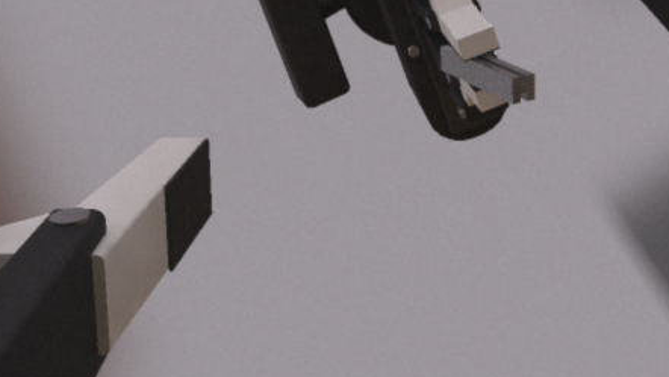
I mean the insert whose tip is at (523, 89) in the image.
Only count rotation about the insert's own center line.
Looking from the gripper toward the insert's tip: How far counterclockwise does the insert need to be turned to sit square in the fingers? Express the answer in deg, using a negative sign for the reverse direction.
-16.4
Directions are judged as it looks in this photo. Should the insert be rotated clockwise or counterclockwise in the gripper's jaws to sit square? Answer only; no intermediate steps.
Counterclockwise
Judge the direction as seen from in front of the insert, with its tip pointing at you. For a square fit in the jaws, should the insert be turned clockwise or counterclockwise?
Counterclockwise
